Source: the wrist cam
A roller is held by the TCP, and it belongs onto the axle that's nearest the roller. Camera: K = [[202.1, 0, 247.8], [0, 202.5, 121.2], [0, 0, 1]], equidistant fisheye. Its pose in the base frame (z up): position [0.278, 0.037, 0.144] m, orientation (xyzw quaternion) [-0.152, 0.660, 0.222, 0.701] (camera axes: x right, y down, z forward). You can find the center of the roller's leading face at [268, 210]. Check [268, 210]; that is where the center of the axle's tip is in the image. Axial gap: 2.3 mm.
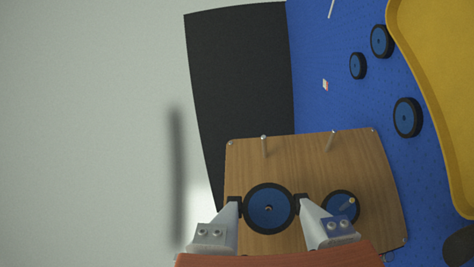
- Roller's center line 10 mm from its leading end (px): [269, 208]
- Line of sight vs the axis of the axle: 12 deg
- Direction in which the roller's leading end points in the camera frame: [0.01, 0.56, 0.83]
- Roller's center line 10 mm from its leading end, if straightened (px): [267, 207]
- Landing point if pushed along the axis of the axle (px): [268, 210]
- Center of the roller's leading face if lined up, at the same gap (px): [268, 210]
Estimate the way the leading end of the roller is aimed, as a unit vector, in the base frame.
[0.42, 0.90, 0.10]
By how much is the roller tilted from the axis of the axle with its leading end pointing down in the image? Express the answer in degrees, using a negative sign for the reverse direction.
-3
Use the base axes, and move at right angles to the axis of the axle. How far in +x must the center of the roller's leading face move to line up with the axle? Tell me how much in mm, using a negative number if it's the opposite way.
0
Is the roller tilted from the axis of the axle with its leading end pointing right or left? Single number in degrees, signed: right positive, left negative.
-6
